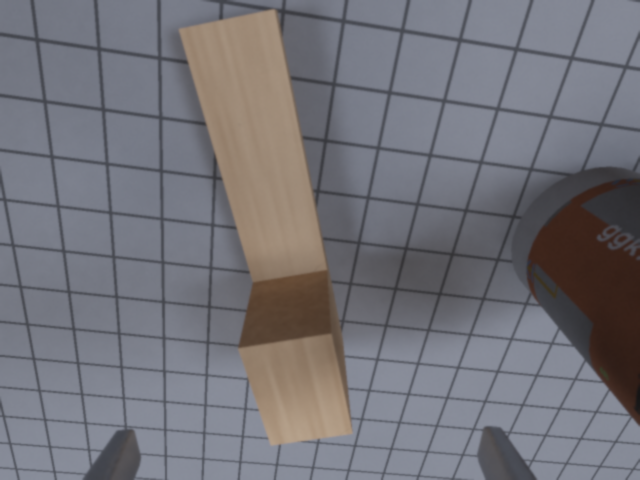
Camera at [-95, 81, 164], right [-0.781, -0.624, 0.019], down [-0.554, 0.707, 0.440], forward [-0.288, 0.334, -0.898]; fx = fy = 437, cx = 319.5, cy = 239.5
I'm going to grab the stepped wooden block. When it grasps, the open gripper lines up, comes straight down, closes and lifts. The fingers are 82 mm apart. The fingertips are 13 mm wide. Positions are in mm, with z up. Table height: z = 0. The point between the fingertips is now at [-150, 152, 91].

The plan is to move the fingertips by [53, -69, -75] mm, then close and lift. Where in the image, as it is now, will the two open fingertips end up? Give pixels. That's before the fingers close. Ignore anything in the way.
[177, 33] and [446, 36]

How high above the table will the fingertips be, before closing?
16 mm

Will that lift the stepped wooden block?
No
